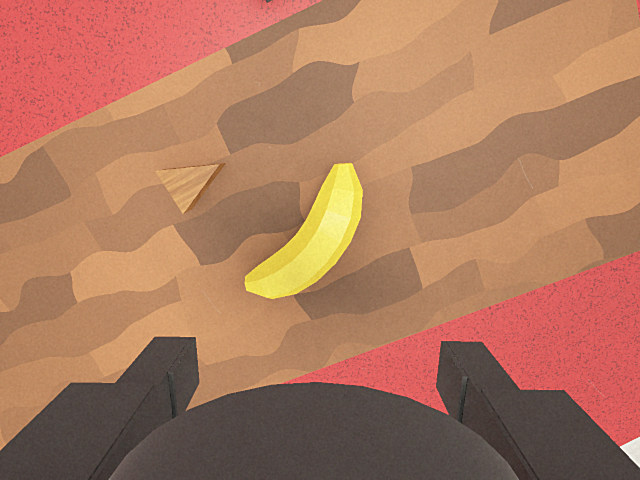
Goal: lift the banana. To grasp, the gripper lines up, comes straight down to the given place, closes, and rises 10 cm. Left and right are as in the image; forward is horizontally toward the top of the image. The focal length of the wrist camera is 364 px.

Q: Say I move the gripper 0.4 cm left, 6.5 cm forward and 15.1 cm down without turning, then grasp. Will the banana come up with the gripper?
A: No.
